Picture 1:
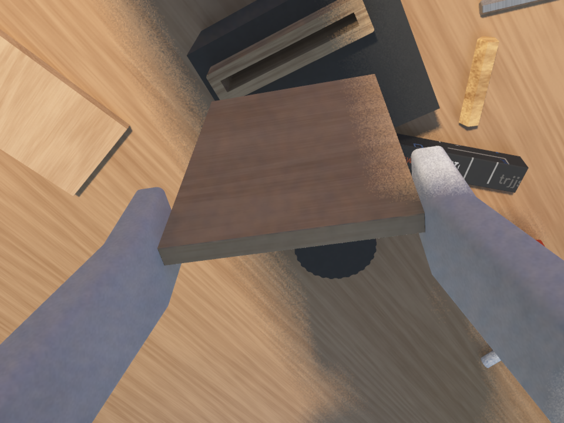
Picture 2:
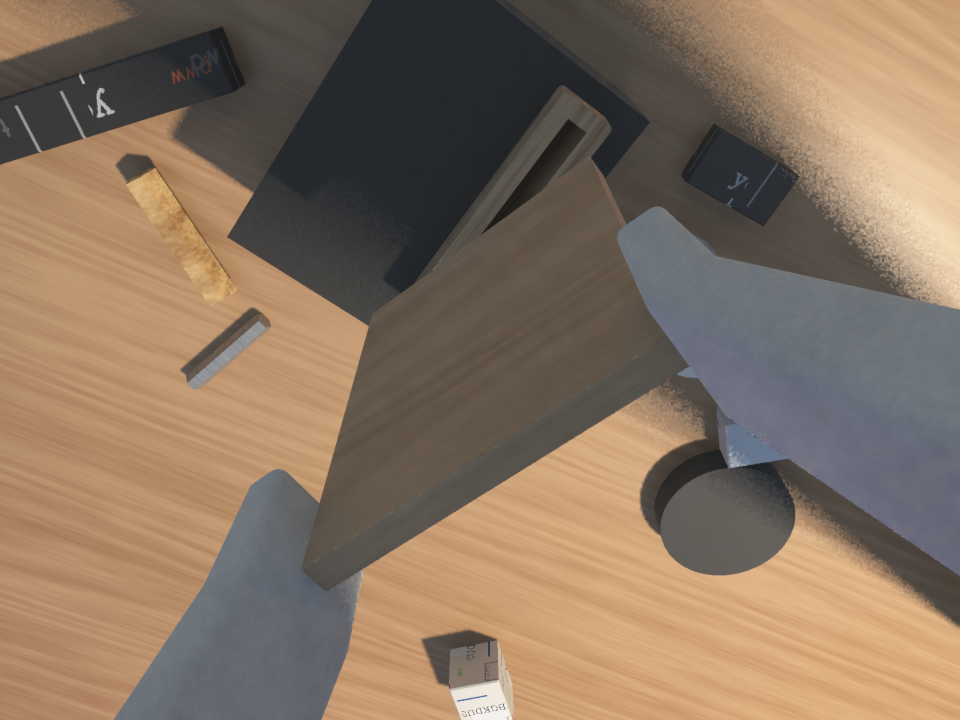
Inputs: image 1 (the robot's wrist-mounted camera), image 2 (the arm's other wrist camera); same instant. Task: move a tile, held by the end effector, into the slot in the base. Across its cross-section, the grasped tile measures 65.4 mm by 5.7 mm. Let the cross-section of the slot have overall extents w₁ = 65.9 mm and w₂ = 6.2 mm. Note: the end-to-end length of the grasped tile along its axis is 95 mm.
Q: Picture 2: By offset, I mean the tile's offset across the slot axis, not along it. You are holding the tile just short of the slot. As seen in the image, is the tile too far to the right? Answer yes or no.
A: No

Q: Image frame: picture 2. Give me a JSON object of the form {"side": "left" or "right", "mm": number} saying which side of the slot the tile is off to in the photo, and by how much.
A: {"side": "left", "mm": 5.2}

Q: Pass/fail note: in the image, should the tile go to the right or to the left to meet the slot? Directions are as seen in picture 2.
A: To the right

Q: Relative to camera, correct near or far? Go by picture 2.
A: Far

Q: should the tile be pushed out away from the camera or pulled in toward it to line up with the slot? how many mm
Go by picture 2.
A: pushed out away from the camera, 4.6 mm

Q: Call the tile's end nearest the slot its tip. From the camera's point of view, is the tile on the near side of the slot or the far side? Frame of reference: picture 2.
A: The near side.

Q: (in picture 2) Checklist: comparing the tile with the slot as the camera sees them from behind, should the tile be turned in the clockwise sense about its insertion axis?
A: No

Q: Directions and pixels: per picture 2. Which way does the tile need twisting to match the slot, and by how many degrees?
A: Counterclockwise, 17°
